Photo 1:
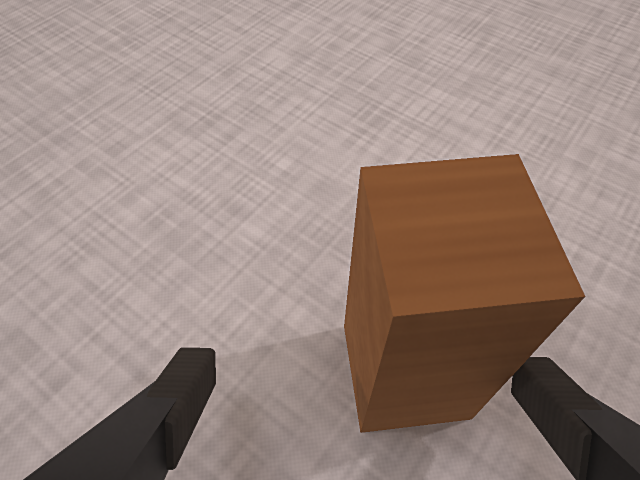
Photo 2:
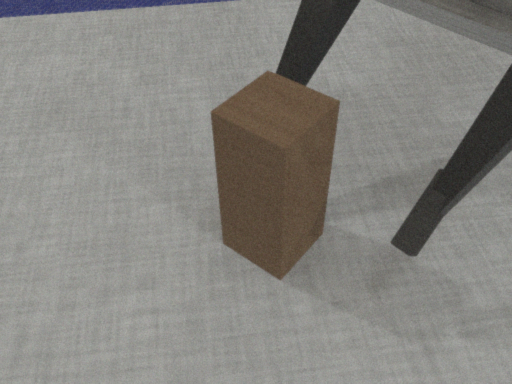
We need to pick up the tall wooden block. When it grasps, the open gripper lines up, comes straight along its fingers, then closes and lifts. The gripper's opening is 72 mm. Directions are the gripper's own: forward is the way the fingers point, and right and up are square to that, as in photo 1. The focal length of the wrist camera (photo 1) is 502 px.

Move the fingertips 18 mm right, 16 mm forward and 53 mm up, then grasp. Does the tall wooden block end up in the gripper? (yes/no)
yes
